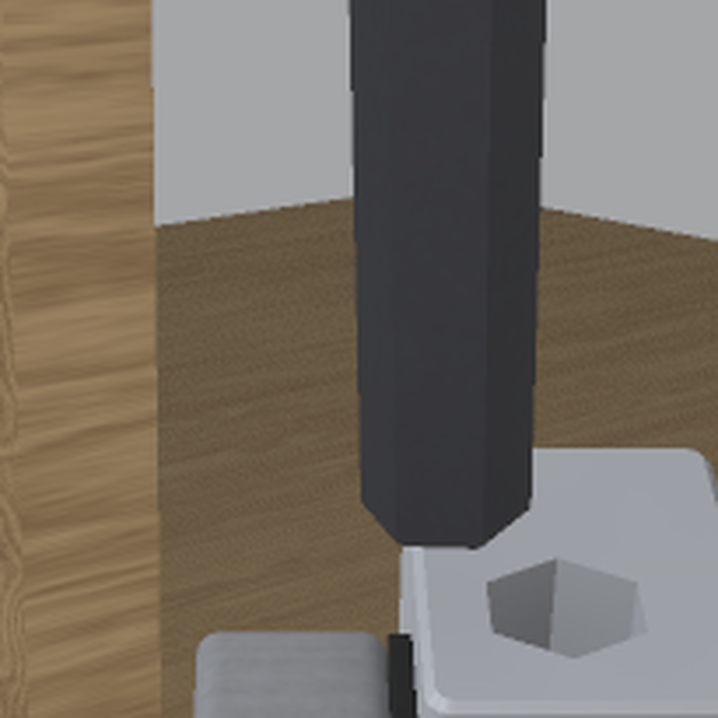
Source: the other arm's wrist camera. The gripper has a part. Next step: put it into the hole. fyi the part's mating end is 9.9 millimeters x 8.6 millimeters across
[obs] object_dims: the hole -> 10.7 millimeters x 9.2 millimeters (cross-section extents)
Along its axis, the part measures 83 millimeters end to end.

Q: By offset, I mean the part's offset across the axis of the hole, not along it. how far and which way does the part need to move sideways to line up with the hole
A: 7.5 mm right

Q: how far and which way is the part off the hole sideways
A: 7.5 mm left

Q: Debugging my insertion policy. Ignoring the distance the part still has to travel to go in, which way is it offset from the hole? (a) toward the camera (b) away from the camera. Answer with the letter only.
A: a

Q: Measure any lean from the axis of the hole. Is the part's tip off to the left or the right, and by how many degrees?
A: The right, 2°

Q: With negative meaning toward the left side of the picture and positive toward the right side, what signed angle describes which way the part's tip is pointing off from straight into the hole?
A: +2°

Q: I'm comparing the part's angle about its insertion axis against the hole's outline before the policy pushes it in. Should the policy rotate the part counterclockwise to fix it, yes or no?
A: No.

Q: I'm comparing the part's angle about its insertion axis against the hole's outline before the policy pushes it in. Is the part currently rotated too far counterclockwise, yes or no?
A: Yes.

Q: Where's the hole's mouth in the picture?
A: [565, 607]

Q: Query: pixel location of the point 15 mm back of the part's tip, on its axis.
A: [446, 275]

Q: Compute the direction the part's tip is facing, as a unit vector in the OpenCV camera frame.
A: [0.04, 0.78, 0.62]

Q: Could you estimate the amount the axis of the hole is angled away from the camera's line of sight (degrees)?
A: 56 degrees

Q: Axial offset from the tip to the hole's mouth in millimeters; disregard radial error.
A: 6.9 mm

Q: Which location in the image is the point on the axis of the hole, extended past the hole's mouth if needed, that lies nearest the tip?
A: [575, 509]

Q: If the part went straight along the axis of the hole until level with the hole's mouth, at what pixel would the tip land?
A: [440, 611]
